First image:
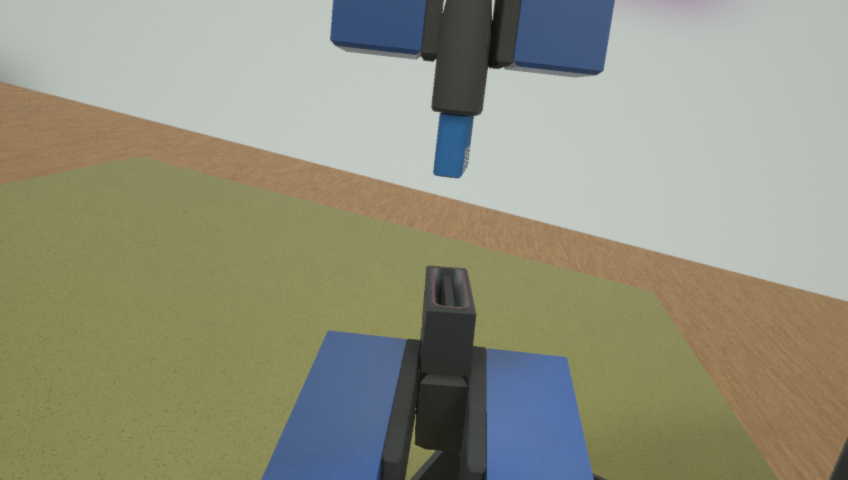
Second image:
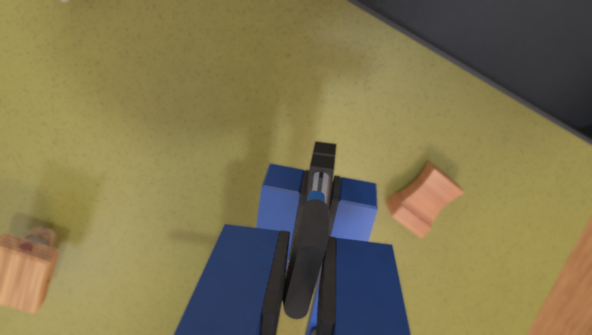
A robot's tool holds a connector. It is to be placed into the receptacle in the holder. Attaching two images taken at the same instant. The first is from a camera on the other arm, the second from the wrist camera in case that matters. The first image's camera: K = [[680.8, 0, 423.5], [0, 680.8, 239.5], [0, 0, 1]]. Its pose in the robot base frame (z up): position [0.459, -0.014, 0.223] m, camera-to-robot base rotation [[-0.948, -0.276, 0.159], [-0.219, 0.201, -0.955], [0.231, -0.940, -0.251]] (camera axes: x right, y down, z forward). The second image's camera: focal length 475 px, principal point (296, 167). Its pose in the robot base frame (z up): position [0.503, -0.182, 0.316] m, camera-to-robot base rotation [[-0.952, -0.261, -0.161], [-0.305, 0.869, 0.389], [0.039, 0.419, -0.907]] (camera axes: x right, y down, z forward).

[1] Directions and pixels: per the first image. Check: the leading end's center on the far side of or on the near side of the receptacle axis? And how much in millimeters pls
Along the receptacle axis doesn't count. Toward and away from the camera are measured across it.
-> Far side, 2.8 mm

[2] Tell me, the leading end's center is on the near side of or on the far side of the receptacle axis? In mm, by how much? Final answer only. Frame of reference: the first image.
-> Far side, 2.8 mm

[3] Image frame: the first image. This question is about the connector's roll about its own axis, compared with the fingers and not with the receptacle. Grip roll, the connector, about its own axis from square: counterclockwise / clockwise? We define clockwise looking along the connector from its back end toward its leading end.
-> Clockwise

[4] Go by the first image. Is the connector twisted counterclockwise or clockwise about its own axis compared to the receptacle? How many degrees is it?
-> Clockwise, 7 degrees

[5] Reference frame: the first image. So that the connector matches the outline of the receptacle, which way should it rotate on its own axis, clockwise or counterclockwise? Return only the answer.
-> Counterclockwise

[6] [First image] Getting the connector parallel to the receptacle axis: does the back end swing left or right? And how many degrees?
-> Left, 1 degree

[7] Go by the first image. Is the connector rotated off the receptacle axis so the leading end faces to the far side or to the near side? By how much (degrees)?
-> Near side, 2 degrees

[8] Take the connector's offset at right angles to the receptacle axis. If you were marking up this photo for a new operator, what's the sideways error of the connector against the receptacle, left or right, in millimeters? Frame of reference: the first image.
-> Left, 1.3 mm

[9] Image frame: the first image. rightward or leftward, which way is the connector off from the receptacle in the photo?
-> leftward
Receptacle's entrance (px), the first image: (449, 285)
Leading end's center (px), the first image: (451, 170)
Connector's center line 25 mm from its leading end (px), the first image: (470, 7)
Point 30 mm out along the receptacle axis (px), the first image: (466, 97)
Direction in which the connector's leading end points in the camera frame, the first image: [-0.11, 0.97, 0.21]
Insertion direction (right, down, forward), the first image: [-0.08, 0.97, 0.24]
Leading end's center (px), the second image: (309, 223)
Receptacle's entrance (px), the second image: (317, 202)
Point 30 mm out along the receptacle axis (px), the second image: (309, 257)
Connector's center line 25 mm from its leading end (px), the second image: (303, 277)
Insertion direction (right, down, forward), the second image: [0.11, -0.39, 0.91]
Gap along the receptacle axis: 18.3 mm
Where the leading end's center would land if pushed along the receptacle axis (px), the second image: (314, 193)
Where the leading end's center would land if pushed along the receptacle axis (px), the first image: (441, 280)

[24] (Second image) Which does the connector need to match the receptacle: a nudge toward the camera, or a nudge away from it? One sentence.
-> It needs a nudge away from the camera.

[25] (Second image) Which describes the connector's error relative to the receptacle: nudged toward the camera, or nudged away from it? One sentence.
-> It's nudged toward the camera.

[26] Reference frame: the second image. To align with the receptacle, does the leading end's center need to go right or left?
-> Right

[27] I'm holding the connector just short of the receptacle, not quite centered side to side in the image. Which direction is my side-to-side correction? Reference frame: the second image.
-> Rightward.
